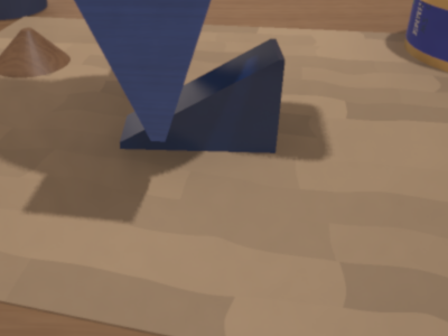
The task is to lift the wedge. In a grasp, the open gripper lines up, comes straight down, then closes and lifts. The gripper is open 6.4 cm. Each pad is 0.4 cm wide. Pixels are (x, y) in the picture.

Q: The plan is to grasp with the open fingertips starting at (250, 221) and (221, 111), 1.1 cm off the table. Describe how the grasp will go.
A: A finger hits the wedge on the way in.
